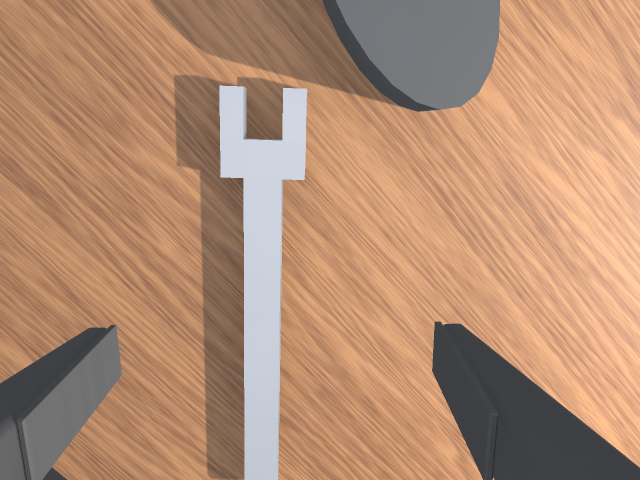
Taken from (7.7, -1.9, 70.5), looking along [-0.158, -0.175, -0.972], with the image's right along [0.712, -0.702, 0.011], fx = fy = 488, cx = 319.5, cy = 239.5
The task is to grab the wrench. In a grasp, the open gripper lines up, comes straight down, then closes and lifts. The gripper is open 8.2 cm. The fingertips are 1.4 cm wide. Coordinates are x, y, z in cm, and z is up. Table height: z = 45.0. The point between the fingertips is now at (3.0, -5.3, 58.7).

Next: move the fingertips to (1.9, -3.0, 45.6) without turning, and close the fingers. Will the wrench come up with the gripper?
Yes.

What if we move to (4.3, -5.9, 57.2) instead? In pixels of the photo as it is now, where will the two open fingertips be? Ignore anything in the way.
(186, 309) and (468, 306)

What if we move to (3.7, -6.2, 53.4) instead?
(207, 286) and (430, 284)

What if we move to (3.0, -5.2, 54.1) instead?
(168, 288) and (400, 285)

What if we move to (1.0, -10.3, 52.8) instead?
(241, 396) and (444, 394)
